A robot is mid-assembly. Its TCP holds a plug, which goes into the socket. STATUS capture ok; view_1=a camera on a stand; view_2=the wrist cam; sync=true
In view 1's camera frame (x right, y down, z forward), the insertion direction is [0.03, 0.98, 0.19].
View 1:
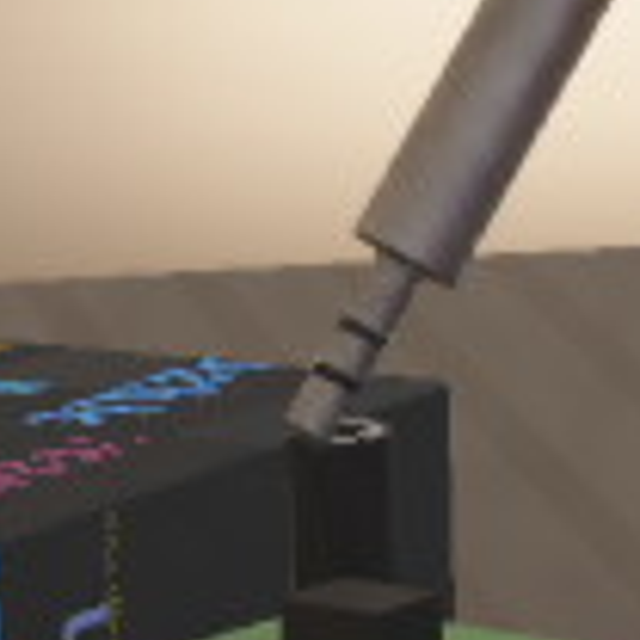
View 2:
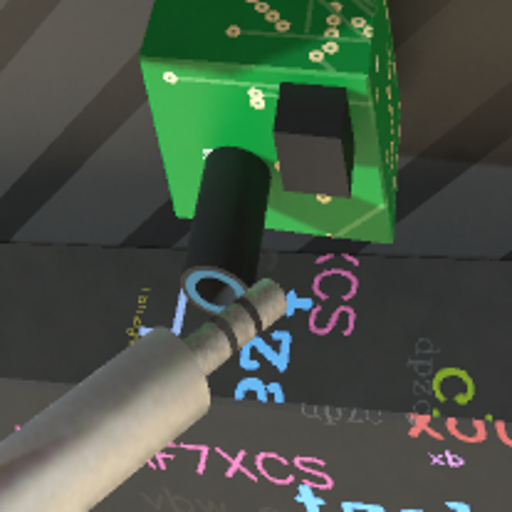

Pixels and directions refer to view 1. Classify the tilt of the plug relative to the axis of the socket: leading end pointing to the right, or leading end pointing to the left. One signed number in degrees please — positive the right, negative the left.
-30.7
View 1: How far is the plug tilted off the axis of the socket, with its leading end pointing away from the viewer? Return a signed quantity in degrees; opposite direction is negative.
-16.5
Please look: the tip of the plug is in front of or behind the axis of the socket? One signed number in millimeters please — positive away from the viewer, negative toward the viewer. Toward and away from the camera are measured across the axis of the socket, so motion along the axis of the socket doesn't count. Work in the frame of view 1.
-6.5
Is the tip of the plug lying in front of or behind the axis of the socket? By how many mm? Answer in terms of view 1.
in front, 6.5 mm
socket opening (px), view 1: [340, 431]
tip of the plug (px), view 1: [302, 439]
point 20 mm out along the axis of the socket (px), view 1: [331, 143]
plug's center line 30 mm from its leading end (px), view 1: [516, 55]
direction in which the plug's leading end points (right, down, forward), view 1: [-0.48, 0.87, -0.09]
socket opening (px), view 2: [216, 291]
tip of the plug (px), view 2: [276, 293]
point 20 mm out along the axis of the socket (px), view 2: [179, 495]
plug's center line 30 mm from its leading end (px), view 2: [47, 473]
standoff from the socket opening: 0.8 mm
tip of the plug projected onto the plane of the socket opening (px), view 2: [277, 285]
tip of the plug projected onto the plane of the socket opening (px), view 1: [303, 451]
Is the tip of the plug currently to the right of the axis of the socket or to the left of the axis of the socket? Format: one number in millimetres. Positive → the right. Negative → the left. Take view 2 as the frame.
+5.8
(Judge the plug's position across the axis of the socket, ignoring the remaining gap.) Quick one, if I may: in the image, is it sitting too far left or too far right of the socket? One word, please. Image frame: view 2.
right
